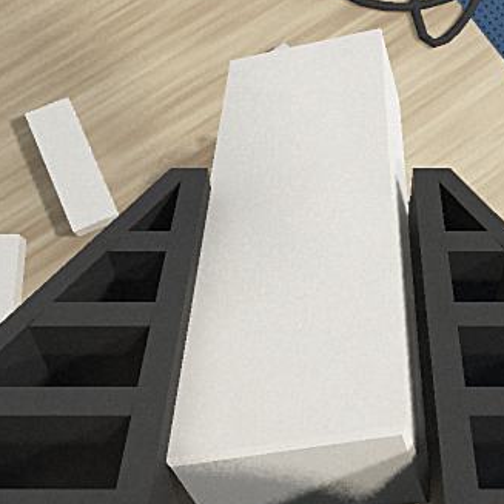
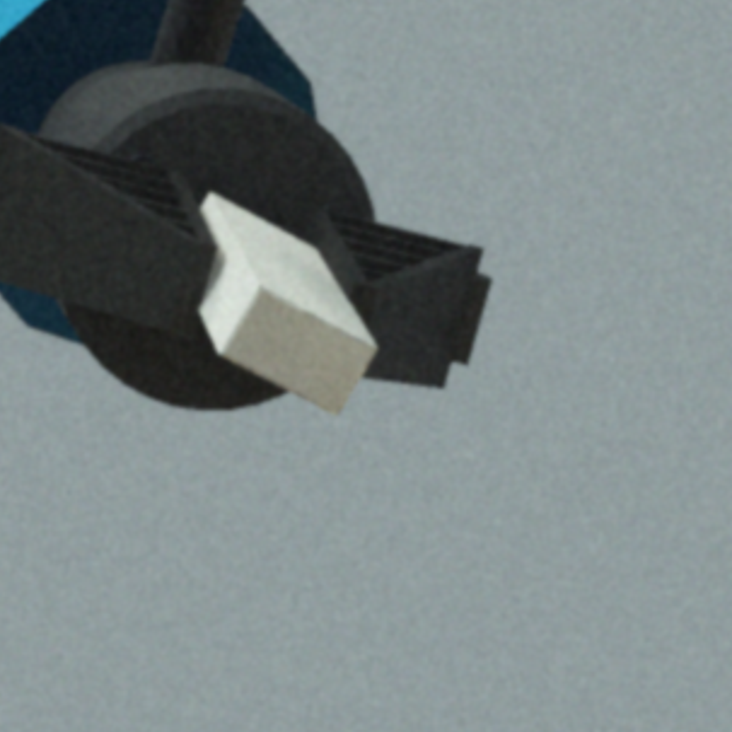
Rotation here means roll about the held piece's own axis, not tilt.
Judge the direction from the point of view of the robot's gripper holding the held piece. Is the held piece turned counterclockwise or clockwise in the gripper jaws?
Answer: Counterclockwise
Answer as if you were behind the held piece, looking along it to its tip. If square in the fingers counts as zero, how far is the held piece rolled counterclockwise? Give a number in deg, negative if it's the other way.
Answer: 14
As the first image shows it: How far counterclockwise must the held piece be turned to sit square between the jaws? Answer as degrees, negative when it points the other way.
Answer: -14
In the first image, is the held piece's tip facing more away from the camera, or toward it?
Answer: Away
